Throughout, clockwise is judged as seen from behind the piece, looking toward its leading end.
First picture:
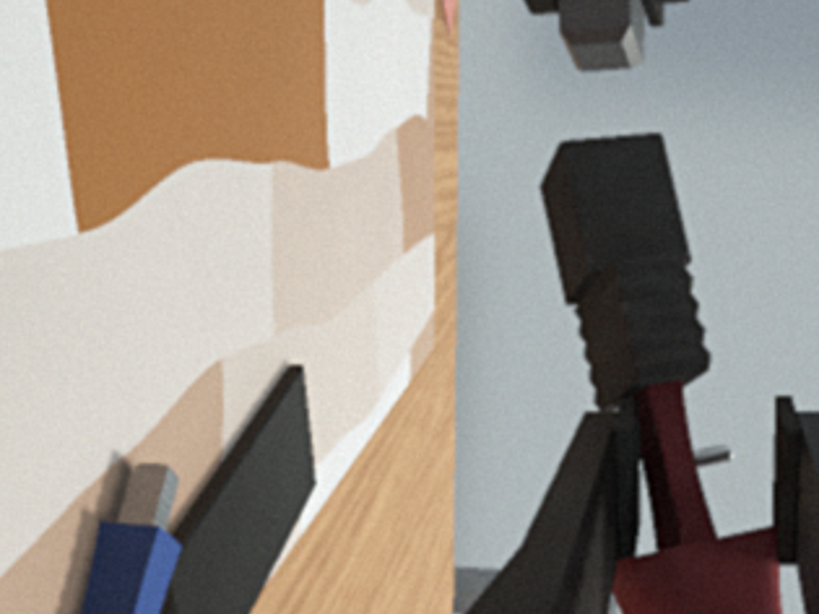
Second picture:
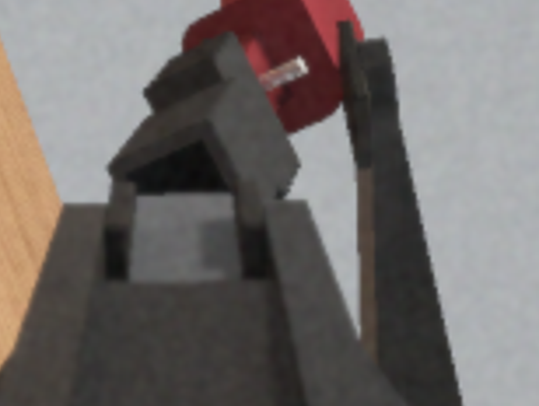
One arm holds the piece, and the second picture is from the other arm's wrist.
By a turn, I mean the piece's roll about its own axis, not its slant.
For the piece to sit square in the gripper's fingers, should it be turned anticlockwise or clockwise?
anticlockwise
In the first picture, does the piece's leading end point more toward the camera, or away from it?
away
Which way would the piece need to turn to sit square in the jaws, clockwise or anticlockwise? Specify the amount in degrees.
21° anticlockwise
